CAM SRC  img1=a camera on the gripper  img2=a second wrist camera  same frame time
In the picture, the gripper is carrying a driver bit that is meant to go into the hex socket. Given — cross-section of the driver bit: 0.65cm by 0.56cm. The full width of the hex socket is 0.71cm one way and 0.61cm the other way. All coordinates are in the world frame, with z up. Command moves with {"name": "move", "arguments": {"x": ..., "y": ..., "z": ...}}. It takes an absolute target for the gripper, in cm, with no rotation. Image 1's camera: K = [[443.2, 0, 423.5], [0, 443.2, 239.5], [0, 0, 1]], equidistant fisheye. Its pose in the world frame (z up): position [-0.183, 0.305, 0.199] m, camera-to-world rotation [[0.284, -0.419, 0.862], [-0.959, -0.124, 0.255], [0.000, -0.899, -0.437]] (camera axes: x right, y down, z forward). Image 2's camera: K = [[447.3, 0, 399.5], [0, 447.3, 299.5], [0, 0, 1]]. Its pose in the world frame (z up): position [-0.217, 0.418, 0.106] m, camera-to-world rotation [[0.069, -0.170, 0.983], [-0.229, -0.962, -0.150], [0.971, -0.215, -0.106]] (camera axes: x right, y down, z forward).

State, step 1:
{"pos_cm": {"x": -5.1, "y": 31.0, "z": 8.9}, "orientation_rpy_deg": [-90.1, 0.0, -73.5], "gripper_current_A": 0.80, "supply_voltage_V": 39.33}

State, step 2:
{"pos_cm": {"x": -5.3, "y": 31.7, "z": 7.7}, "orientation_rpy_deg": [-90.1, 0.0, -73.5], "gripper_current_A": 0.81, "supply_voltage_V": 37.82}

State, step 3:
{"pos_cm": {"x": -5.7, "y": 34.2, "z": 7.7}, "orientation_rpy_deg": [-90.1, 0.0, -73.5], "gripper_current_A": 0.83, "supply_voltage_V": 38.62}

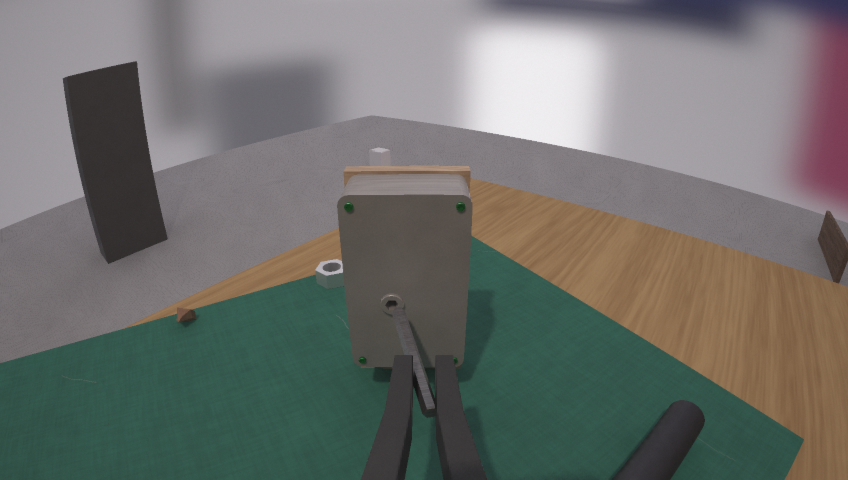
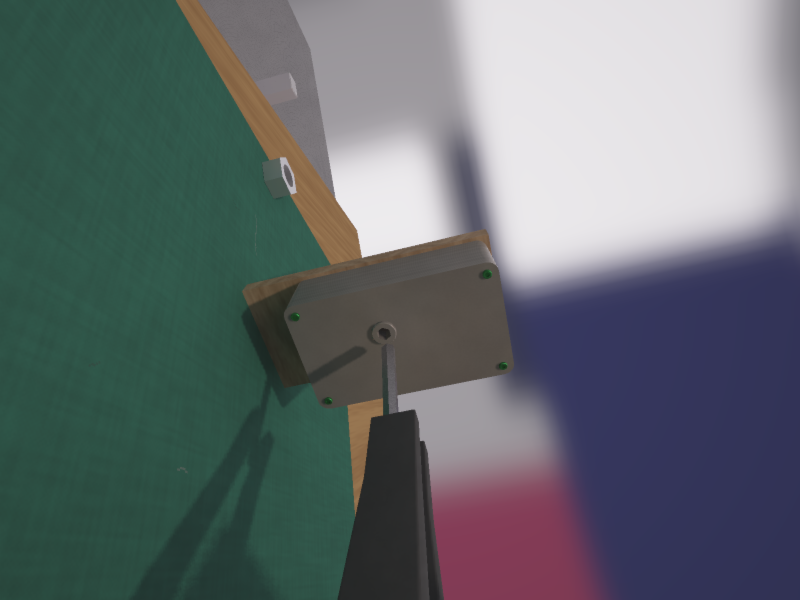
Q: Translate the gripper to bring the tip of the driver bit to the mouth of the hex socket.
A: {"name": "move", "arguments": {"x": -5.1, "y": 34.7, "z": 7.6}}
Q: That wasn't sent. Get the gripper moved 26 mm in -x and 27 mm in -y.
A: {"name": "move", "arguments": {"x": -8.3, "y": 31.5, "z": 7.7}}
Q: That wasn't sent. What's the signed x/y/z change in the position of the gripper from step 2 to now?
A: {"x": -0.4, "y": 2.5, "z": 0.0}
